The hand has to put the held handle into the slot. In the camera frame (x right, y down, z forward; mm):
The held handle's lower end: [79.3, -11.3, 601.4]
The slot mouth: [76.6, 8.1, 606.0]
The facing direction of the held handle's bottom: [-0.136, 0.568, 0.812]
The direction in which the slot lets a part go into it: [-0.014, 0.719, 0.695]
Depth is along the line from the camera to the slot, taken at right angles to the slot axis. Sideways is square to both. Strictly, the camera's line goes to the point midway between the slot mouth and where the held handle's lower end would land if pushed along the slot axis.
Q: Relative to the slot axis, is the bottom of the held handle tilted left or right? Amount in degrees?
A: left, 9°

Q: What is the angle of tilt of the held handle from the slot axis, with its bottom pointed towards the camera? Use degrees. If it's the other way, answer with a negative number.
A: -9

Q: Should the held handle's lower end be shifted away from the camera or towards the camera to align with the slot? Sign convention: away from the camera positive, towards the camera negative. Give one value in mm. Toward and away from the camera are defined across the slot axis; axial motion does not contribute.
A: -10.4

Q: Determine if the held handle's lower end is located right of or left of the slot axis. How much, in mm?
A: right, 0.5 mm
